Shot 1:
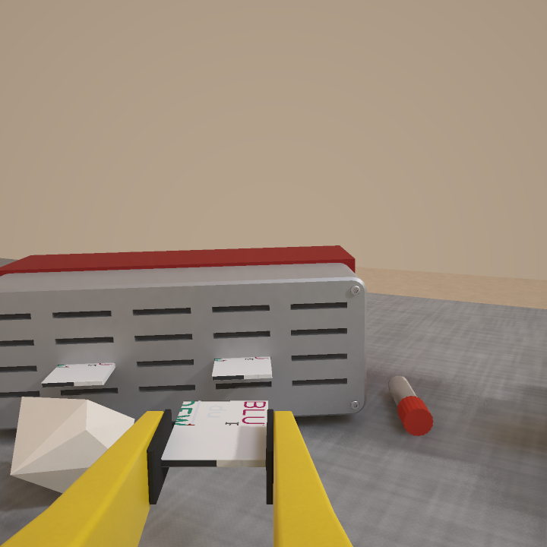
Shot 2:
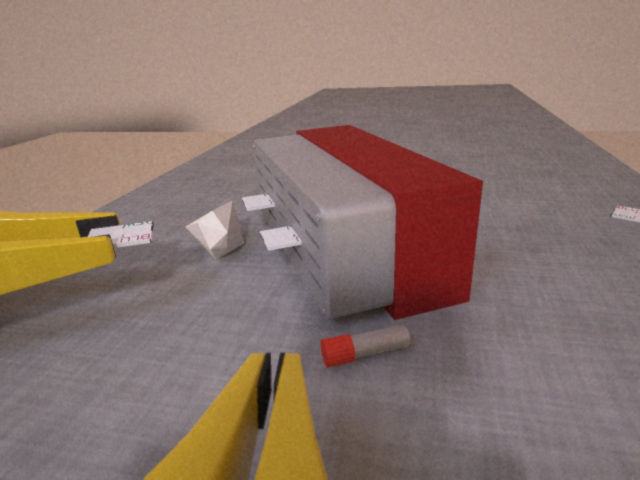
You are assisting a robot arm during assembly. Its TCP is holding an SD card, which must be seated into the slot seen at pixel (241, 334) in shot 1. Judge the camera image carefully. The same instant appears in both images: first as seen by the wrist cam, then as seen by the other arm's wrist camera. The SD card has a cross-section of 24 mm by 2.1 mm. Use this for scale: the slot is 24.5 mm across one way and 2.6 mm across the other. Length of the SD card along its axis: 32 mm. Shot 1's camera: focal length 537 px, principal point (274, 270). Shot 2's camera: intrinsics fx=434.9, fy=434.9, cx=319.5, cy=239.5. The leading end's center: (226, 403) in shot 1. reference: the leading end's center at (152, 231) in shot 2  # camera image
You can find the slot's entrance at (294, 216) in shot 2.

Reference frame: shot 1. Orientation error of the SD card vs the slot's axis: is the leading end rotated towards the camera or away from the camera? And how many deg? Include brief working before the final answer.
Leading end at (226, 403)
30 mm back along its center line: (214, 458)
If it were straight, that would be at (220, 459)
The difference has a component of 0.4 px towards the camera
At about 3.97 px/mm, that's 0.4 / 3.97 = 0.1 mm
Its tail end leans asin(0.1 / 30) = 0° that way
Answer: 0°
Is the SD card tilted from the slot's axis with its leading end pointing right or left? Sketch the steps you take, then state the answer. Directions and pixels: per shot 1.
Leading end at (226, 403)
30 mm back along its center line: (214, 458)
If it were straight, that would be at (220, 459)
The difference has a component of 5.7 px left
At about 4.34 px/mm, that's 5.7 / 4.34 = 1.3 mm
Its tail end leans asin(1.3 / 30) = 2° that way, so its leading end points right
Answer: Right
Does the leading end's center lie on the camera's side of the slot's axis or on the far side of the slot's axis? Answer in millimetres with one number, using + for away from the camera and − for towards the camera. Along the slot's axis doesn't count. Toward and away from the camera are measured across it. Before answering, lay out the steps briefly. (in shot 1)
Shot 1: leading end at (226, 403), slot at (241, 334)
Shot 2: leading end at (152, 231), slot at (294, 216)
Let g be the gap along the axis, d the offset away from shot 1's camera, and s the offset to the right in shot 1
s ≈ -3.5 mm
In shot 1 it looks 19.8 mm out along the axis: 0.3 g + 0.95 d + 0.02 s = 19.8
In shot 2 it looks 76.1 mm out along the axis: 0.98 g + 0.11 d - 0.19 s = 76.1
Solving: g = 77.4 mm, d = -3.5 mm
Answer: -3.5
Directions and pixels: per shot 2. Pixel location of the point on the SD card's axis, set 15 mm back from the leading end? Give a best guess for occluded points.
(122, 235)
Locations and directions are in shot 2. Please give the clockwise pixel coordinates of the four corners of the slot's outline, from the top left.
(288, 207), (300, 222), (300, 226), (289, 211)
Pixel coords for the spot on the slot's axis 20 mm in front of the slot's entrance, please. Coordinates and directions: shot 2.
(260, 222)
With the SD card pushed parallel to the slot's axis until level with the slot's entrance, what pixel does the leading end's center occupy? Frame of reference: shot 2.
(292, 208)
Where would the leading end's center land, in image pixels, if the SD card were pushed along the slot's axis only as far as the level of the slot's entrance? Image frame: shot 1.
(234, 325)
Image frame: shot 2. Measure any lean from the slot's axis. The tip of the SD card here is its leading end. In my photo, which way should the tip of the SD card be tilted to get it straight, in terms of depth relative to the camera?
Away from the camera
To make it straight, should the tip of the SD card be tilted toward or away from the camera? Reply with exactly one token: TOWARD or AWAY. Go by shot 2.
AWAY
